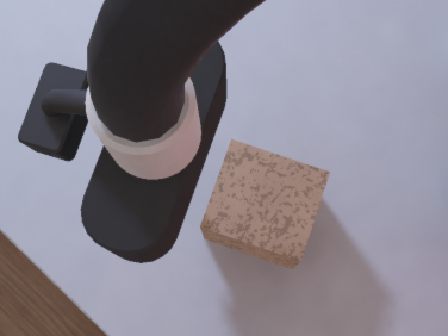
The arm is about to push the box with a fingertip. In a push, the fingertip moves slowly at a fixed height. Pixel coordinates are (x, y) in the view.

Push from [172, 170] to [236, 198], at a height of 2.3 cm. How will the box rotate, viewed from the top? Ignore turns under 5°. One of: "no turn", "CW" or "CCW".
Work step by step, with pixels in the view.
In the view, it goes mostly right.
The center of mass is at [263, 207].
The push's line passes through the center of mass.
Pushing right, through the center of mass, slides it with almost no turn.
Answer: no turn
